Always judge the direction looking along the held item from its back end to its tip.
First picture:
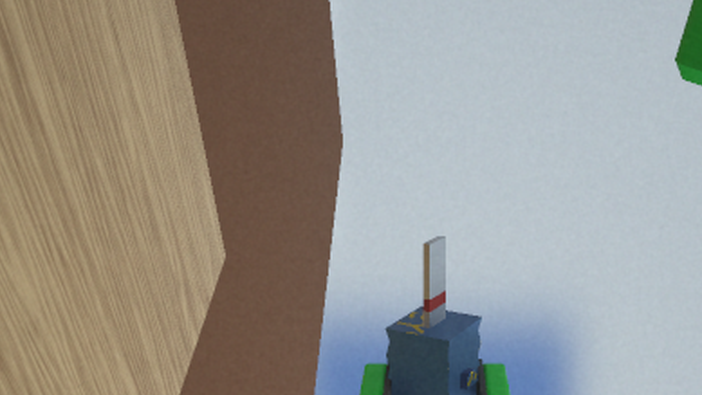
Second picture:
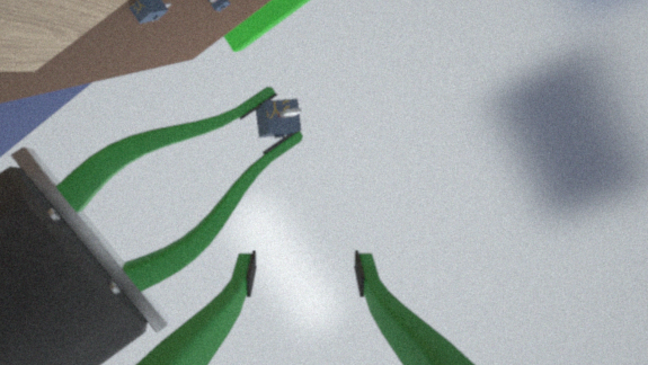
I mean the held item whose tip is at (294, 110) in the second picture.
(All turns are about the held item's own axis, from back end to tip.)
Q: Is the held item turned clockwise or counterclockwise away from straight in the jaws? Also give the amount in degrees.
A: Counterclockwise, 27.8°
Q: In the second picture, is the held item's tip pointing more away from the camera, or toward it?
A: Toward
